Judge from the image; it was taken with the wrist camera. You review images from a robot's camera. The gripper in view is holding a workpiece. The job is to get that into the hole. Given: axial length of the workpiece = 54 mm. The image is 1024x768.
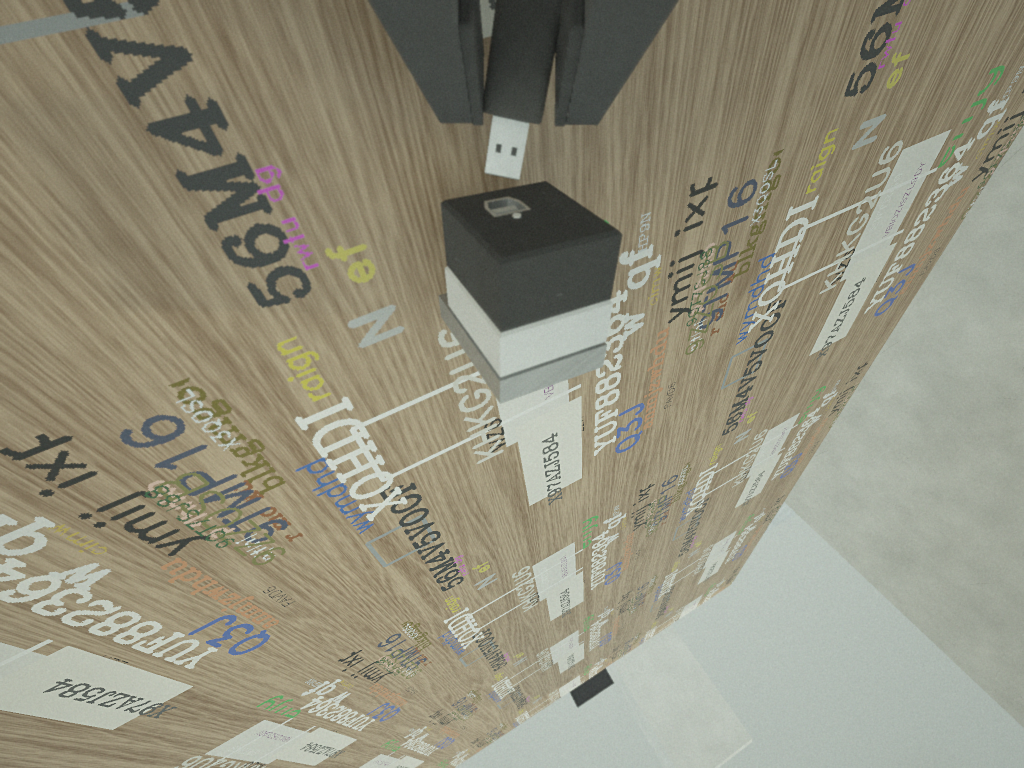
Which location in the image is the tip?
[502, 174]
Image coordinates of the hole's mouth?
[504, 206]
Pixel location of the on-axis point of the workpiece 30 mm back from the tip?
[527, 17]
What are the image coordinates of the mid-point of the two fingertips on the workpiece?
[519, 89]
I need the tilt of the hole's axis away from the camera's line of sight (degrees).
67.0°
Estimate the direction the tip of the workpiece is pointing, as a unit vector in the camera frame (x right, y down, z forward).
[-0.19, 0.83, 0.53]
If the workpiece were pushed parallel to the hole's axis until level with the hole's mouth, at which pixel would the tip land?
[502, 205]
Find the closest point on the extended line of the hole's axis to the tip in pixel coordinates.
[504, 175]
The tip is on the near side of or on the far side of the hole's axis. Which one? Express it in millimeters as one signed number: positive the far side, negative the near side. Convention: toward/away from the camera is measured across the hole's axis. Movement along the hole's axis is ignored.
0.4
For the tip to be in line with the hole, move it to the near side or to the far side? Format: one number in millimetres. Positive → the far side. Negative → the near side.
-0.4
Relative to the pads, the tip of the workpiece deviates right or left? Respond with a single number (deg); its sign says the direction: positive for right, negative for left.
-10.1
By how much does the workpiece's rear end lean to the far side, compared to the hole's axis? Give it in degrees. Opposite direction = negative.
11.1
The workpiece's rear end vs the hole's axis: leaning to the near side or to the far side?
far side
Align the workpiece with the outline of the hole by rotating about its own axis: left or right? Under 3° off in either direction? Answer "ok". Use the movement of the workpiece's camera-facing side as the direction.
right
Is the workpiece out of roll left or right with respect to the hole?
left
